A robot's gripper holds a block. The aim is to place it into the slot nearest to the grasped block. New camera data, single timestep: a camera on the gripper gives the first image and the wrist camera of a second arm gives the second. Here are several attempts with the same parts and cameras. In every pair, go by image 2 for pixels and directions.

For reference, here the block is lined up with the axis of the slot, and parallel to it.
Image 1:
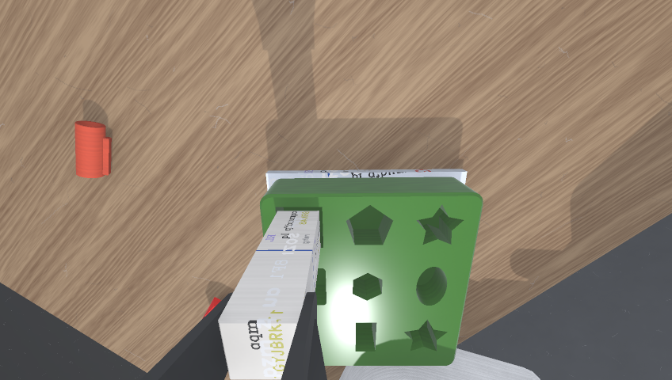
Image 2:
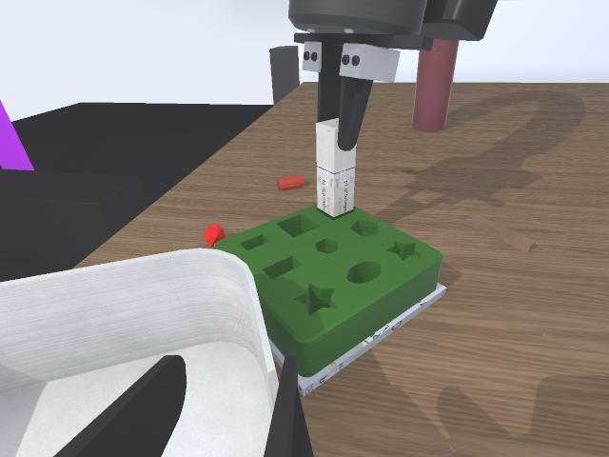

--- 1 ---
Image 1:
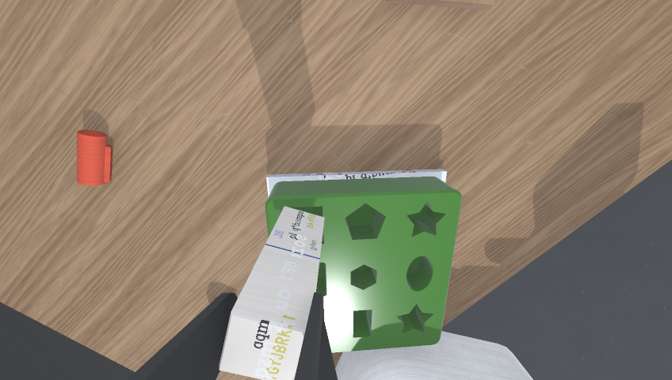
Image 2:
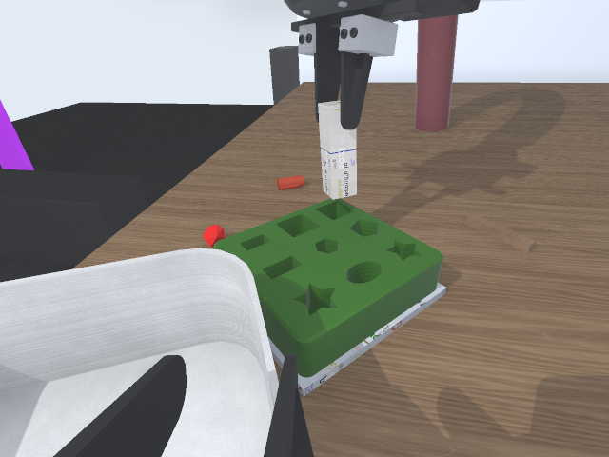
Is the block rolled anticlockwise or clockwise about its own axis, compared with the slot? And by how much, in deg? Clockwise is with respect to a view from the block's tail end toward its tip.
17.8 degrees clockwise
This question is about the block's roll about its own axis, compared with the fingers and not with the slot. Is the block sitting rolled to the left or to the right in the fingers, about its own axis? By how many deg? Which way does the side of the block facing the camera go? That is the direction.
17.8 degrees left
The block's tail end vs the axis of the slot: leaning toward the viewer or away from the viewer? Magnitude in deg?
3.6 degrees away
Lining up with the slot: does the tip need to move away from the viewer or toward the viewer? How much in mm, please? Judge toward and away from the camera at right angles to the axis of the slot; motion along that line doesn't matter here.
3.7 mm toward
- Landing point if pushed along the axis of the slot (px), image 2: (339, 207)

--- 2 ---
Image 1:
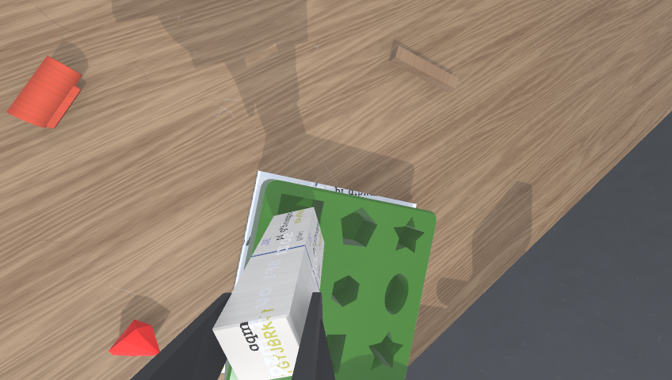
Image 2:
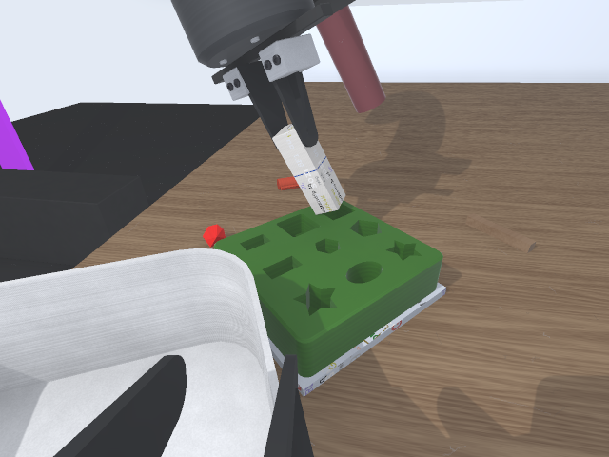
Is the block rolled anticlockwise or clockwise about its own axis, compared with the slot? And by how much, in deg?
28.9 degrees anticlockwise
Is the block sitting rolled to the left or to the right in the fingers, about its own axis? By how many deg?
13.1 degrees right
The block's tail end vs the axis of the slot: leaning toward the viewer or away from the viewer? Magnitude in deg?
0.3 degrees away
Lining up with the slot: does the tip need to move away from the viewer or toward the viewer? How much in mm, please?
2.5 mm away
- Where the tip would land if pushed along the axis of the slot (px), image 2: (331, 211)
